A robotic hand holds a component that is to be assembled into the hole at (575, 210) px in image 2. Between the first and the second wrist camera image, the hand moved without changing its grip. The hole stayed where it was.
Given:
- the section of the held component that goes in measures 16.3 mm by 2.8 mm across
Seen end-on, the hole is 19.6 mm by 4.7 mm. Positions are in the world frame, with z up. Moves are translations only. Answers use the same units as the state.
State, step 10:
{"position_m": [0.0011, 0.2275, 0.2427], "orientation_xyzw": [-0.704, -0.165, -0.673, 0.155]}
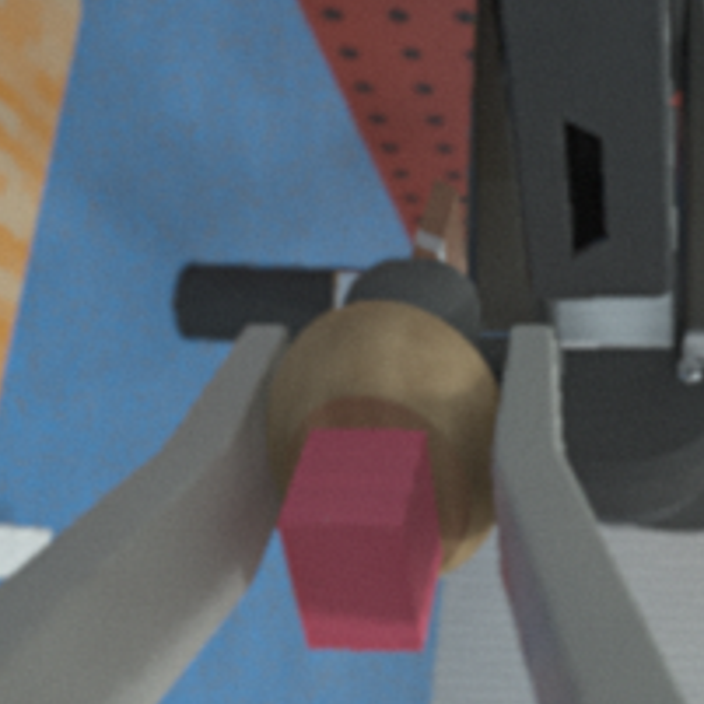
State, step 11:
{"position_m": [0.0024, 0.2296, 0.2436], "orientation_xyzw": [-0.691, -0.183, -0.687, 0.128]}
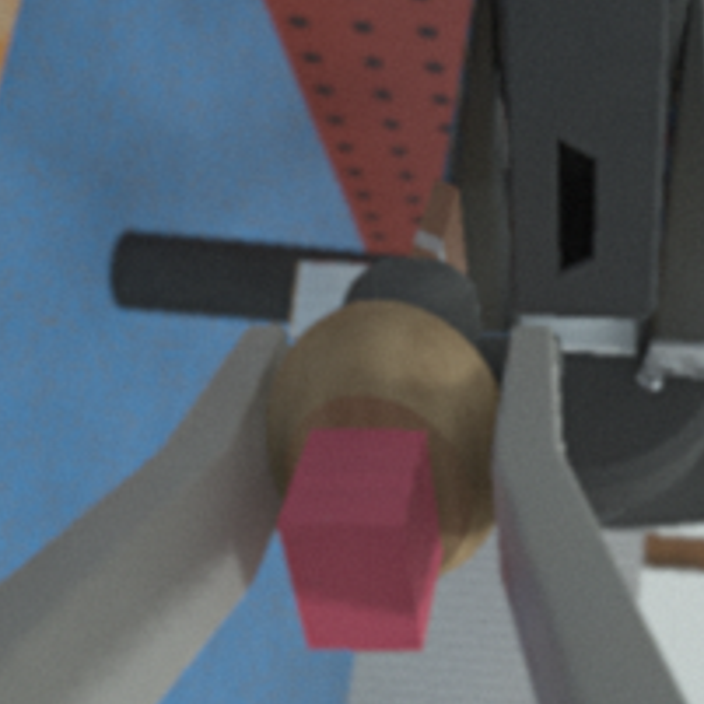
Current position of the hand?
[0.0024, 0.2296, 0.2436]
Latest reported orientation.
[-0.691, -0.183, -0.687, 0.128]
